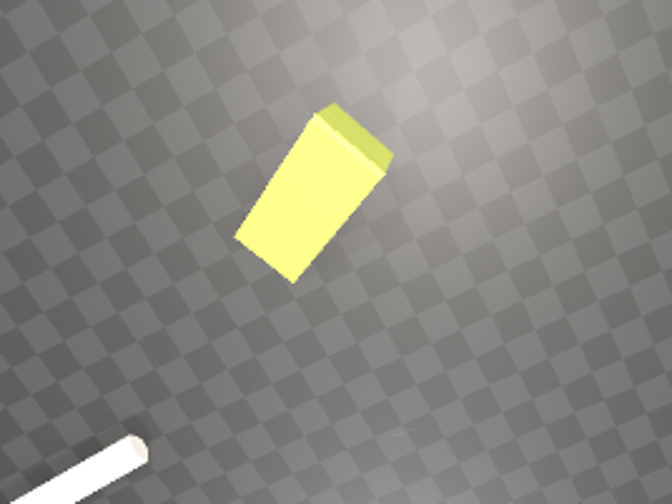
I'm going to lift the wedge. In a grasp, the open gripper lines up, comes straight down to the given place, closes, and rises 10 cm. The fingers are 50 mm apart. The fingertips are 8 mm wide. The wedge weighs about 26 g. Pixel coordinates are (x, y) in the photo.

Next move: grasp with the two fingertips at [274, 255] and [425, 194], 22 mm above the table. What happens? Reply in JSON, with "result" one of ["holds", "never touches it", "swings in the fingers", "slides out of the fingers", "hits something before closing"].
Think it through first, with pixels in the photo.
Way in: clear.
The fingers overlap it by 6 mm from their tips.
They meet a corner or a slope.
That's too steep for friction to hold.
Answer: {"result": "slides out of the fingers"}
